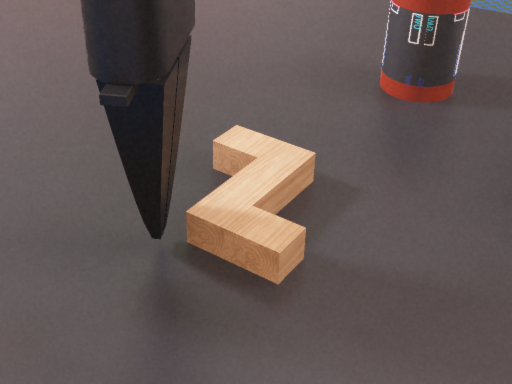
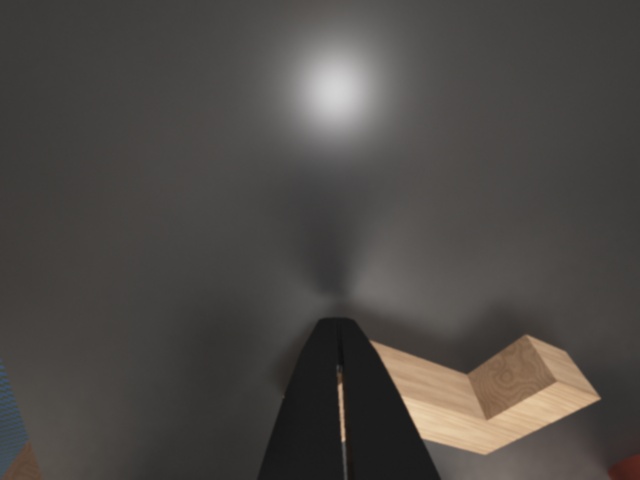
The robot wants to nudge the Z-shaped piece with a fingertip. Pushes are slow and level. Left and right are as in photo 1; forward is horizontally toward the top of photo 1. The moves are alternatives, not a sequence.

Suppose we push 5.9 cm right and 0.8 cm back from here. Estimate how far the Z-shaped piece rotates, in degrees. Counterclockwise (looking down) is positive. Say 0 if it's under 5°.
29

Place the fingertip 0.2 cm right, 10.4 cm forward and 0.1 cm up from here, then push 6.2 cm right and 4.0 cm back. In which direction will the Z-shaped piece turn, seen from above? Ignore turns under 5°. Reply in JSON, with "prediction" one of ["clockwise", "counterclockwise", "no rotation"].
{"prediction": "clockwise"}

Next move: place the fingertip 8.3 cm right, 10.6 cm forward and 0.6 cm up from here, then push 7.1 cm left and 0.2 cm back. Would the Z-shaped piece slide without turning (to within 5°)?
No

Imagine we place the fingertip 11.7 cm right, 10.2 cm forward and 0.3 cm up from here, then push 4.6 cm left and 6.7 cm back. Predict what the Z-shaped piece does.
It slides, and turns clockwise by about 20° (seen from above).

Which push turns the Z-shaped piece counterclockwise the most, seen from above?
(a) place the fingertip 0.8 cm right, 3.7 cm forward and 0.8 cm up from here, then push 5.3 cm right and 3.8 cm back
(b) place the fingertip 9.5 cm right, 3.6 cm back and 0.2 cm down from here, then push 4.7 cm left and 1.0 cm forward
(a)

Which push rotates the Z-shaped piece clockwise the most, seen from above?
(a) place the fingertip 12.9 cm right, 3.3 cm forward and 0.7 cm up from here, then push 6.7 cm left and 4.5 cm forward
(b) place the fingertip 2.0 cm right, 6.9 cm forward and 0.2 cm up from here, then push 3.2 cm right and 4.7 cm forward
(b)
